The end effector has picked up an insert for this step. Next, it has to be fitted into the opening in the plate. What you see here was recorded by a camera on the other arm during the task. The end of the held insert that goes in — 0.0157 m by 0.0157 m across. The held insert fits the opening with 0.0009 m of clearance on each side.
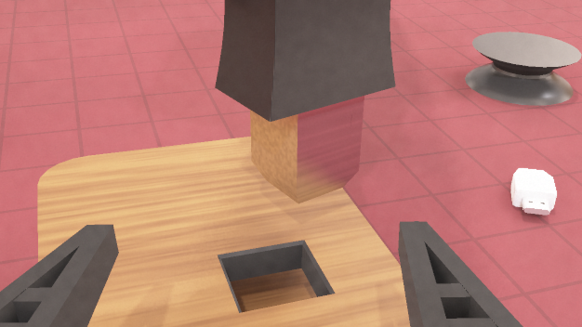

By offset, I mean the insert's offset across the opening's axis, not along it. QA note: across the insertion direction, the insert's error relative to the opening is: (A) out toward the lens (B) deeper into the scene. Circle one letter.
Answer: B
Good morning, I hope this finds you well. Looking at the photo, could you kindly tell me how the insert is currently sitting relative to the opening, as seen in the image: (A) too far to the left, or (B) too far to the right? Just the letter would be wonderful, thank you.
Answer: B
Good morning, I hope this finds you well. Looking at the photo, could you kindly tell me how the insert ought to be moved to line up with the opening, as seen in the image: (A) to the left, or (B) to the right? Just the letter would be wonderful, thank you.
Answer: A
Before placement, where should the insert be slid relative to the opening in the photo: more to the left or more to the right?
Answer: It should be slid more to the left.
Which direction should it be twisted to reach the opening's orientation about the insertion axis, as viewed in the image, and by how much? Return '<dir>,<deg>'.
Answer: clockwise,18
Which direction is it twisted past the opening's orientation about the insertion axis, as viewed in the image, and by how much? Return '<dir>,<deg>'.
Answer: counterclockwise,18
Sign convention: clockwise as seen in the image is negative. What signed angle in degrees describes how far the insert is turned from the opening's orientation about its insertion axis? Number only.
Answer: 18
